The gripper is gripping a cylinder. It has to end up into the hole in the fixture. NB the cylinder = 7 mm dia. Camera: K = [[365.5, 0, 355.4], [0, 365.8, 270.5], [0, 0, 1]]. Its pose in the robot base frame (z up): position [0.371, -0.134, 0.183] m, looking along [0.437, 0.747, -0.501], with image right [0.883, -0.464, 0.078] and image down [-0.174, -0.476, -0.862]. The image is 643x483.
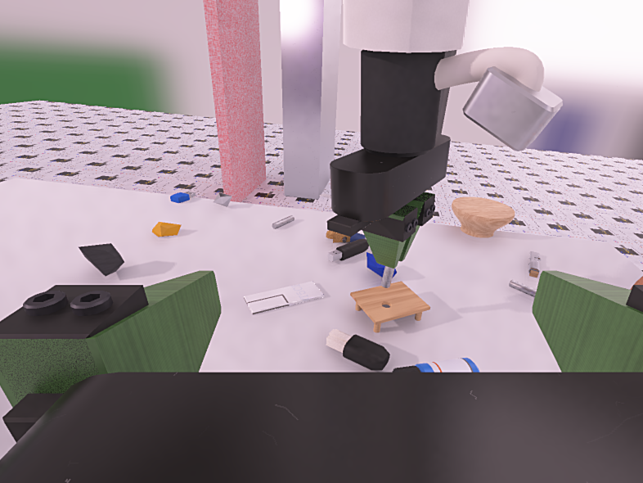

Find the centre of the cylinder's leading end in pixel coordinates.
(385, 286)

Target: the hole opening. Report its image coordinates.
(386, 304)

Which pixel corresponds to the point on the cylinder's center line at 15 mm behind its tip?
(389, 268)

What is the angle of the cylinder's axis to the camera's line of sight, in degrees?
61°

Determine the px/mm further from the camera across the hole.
0.7

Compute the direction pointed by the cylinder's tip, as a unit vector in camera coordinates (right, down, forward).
[-0.17, 0.87, 0.46]

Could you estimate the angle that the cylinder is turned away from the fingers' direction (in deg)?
11°

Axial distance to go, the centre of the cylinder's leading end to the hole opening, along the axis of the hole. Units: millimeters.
16.4 mm

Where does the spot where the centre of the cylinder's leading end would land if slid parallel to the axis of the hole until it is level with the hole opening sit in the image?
(382, 304)

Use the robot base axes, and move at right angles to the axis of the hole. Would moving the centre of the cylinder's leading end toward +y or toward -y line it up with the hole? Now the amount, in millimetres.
-y, 1.4 mm

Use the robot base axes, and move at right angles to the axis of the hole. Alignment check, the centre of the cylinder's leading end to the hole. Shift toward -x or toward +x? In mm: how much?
+x, 2.5 mm

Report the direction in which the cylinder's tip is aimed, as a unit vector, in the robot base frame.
[-0.11, 0.01, -0.99]

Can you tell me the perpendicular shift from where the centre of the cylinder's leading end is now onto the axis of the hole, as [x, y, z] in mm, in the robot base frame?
[2.5, -1.4, 0.0]

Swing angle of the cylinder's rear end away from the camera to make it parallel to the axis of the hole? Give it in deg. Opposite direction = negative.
-3

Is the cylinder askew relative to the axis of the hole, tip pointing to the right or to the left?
Left

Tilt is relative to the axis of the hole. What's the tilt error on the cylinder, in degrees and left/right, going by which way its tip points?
5° left
